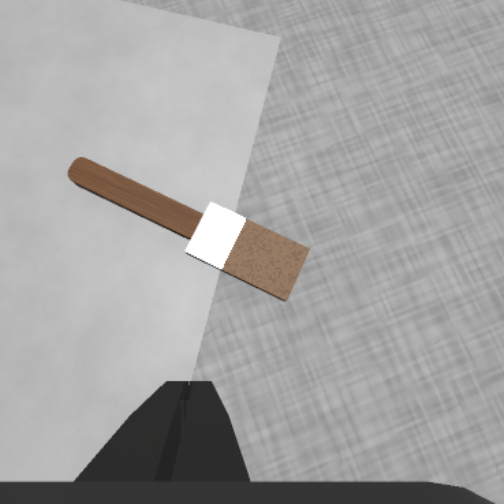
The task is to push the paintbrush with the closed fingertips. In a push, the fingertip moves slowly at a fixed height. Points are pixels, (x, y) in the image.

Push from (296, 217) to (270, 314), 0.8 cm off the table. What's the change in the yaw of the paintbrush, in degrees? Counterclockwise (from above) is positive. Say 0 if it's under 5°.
-33

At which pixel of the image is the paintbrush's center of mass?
(198, 228)

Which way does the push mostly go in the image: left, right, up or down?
down
